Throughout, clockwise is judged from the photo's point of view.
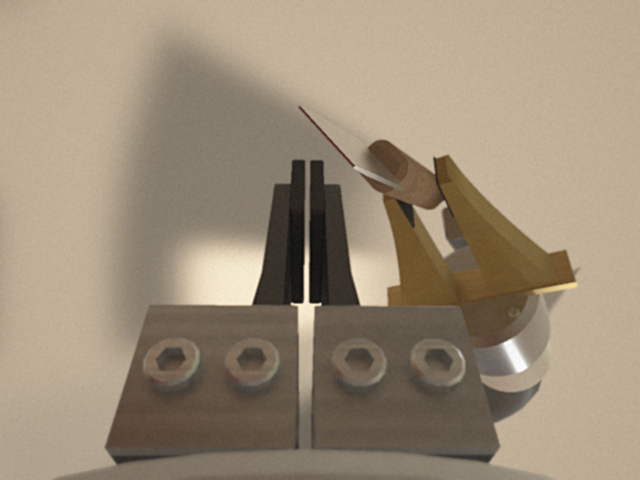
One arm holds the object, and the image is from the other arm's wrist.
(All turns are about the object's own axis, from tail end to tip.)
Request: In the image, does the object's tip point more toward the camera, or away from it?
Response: toward
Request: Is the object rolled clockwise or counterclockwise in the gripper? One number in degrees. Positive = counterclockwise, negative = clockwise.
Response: 29
